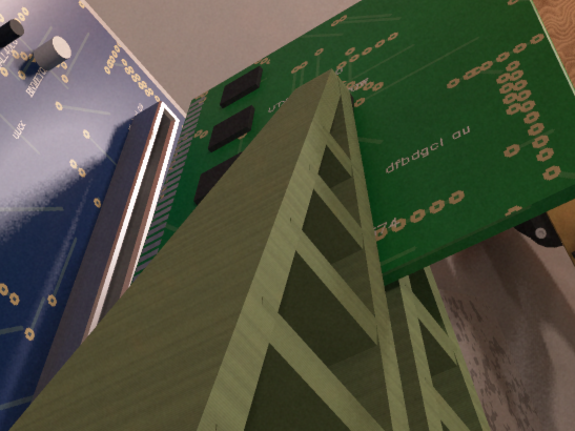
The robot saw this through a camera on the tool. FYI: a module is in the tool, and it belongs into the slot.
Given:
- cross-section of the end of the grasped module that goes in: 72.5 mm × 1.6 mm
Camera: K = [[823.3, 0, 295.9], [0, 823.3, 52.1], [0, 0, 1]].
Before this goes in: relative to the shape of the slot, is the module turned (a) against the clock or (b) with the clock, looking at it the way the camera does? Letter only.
b
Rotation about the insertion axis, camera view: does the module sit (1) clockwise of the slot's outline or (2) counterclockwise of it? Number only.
1
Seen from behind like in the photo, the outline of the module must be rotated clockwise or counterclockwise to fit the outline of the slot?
counterclockwise
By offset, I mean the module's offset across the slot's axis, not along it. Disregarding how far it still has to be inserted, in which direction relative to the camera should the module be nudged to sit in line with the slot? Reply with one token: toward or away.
away
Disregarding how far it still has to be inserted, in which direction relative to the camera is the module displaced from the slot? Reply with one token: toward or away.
toward
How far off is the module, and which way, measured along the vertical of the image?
1.2 mm toward the top
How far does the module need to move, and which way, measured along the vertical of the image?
1.2 mm toward the bottom
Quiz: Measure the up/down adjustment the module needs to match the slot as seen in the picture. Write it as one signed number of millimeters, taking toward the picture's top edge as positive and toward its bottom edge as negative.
-1.2 mm
